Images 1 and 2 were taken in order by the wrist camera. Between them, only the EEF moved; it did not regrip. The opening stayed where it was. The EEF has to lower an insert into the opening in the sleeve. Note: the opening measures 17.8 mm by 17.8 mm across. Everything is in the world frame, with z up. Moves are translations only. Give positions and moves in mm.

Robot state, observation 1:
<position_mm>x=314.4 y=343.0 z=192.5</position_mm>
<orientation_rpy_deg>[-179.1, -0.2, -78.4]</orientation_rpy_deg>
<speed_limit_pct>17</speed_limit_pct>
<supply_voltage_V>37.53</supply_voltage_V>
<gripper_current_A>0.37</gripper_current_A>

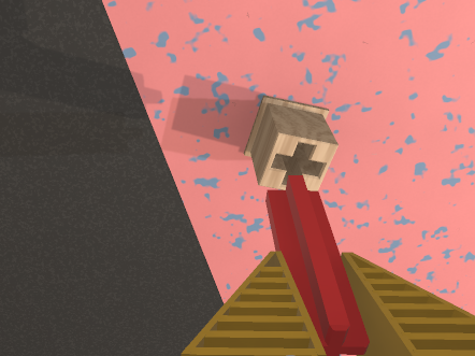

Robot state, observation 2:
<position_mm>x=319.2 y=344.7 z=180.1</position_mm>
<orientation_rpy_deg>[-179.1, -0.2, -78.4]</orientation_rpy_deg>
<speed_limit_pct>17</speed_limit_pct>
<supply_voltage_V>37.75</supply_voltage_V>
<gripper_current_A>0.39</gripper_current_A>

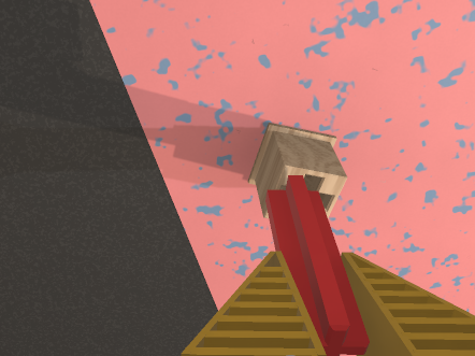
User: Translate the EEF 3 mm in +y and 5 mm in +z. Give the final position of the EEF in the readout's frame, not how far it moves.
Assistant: x=319.2 y=347.7 z=185.1
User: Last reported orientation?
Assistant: [-179.1, -0.2, -78.4]
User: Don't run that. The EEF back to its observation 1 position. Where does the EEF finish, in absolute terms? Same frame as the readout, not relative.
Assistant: x=314.4 y=343.0 z=192.5
